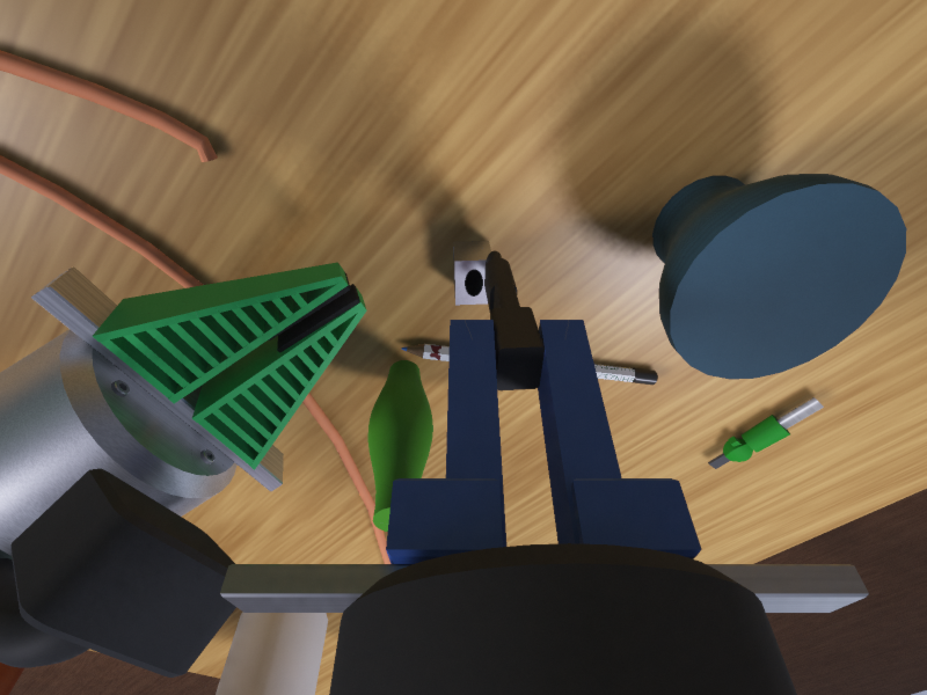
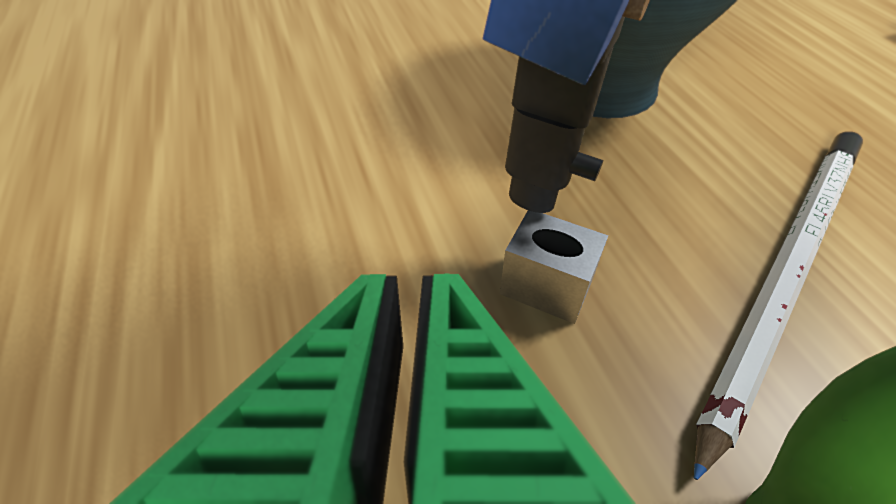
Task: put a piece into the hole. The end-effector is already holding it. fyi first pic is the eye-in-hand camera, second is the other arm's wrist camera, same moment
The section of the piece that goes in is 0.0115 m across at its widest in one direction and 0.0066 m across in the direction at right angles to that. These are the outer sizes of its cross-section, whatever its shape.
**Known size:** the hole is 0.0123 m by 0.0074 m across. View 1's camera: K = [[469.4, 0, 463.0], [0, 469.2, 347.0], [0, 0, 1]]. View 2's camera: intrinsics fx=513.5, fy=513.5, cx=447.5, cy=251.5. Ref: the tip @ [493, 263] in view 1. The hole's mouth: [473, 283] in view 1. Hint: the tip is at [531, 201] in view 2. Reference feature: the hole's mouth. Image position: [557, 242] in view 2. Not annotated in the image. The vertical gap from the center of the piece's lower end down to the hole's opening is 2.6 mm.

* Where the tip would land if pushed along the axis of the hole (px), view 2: [529, 209]

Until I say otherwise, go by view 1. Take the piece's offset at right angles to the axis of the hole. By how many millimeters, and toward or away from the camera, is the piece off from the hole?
8 mm toward the camera.
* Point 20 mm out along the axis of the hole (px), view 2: [573, 177]
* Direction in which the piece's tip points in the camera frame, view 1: [-0.07, -0.63, 0.77]
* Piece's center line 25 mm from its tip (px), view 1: [502, 300]
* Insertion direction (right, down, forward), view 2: [0.00, 0.64, 0.77]
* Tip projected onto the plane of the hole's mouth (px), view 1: [493, 260]
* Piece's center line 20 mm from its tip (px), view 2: [546, 133]

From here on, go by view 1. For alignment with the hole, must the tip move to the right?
No

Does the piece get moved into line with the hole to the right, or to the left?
left

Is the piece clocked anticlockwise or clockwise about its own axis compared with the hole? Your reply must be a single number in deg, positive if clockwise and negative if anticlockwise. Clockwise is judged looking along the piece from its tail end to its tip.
0

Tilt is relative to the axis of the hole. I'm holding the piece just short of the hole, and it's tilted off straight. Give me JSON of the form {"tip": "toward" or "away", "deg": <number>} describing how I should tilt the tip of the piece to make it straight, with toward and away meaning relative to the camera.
{"tip": "away", "deg": 2}

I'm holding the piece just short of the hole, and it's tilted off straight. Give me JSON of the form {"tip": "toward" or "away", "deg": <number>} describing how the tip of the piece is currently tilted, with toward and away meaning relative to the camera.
{"tip": "toward", "deg": 2}

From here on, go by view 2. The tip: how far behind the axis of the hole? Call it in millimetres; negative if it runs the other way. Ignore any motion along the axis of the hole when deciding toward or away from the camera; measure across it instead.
9

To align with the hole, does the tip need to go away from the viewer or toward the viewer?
Toward
